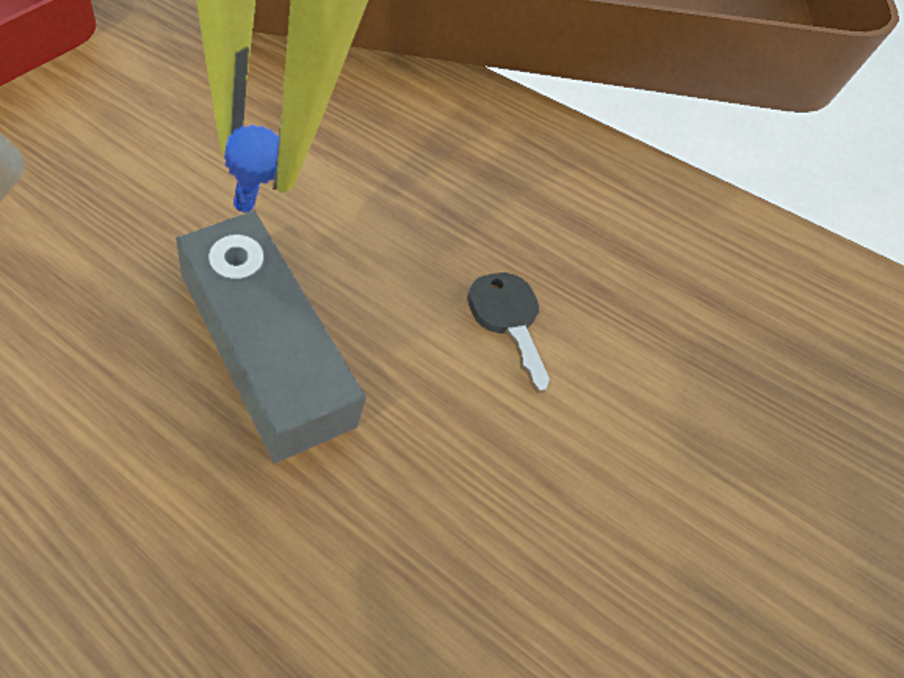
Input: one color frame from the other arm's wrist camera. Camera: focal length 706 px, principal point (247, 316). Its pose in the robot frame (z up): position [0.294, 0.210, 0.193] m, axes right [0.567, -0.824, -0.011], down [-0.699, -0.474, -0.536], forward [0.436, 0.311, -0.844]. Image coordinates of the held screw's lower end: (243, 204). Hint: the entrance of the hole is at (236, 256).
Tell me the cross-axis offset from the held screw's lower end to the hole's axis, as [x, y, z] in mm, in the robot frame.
[0.4, 3.6, 0.0]
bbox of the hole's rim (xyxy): [223, 246, 248, 266]
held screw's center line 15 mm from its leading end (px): (251, 169)

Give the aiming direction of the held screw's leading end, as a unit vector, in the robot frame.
[0.01, 0.18, -0.98]
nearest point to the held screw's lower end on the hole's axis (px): (233, 197)
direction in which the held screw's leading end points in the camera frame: [-0.13, 0.43, 0.89]

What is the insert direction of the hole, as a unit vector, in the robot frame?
[0.00, 0.00, -1.00]

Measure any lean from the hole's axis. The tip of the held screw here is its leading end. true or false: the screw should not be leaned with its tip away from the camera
true
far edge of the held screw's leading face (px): (243, 195)

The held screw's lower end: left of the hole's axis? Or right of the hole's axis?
right

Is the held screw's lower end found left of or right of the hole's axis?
right
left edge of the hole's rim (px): (223, 256)
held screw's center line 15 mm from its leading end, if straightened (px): (243, 164)

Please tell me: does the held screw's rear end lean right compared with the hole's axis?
yes
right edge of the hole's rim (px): (248, 255)
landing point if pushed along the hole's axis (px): (245, 262)

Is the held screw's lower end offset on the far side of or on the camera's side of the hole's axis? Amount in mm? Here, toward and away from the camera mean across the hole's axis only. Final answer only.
2 mm to the camera's side

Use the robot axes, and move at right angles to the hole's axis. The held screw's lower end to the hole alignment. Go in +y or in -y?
+y
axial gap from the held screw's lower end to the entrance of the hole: 26 mm
